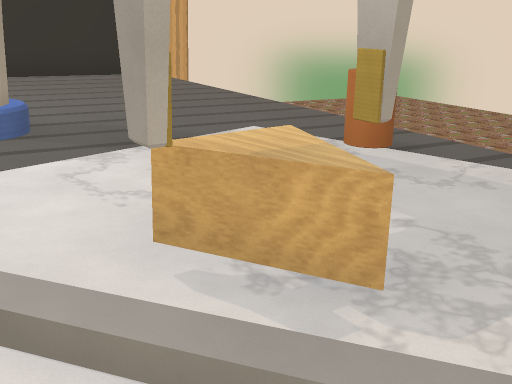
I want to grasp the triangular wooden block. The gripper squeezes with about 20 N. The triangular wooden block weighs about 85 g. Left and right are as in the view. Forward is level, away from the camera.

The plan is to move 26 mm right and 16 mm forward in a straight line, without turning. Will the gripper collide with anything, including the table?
No
